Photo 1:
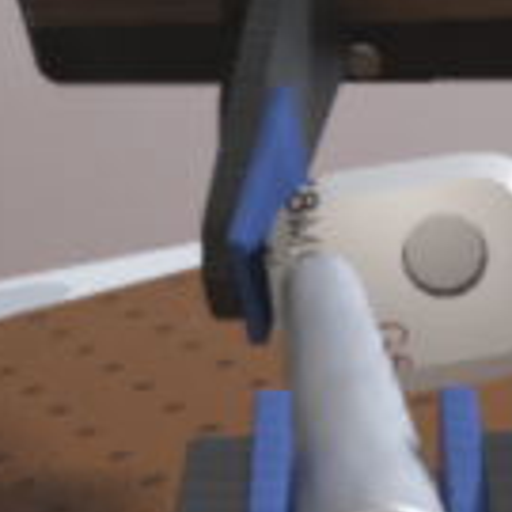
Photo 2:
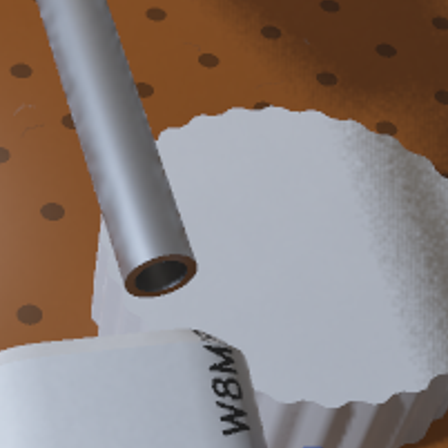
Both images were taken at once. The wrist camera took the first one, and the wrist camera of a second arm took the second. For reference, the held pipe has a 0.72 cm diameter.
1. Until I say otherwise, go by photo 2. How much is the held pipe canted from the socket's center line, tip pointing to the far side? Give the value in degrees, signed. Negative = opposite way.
-4

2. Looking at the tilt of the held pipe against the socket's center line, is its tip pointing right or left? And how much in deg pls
5° right

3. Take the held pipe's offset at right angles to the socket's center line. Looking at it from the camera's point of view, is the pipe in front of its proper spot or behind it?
behind

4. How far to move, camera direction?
4 mm toward the camera.

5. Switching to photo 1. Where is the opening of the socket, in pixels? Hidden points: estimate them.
(444, 256)

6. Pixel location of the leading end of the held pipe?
(320, 297)

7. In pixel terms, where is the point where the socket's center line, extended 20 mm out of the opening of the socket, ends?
(446, 264)

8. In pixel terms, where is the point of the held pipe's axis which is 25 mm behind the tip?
(330, 344)

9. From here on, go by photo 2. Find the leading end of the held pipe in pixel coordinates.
(161, 276)

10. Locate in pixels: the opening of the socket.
(65, 369)

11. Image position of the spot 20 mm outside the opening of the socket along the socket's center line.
(32, 178)

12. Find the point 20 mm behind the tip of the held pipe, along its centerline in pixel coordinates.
(108, 114)

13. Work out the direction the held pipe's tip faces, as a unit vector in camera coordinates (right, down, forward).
[0.25, 0.85, -0.46]

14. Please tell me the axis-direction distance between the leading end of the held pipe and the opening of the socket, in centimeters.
0.9

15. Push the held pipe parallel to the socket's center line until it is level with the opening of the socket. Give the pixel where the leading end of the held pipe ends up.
(179, 364)

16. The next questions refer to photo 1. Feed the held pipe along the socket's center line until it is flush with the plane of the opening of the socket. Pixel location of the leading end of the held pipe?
(326, 291)
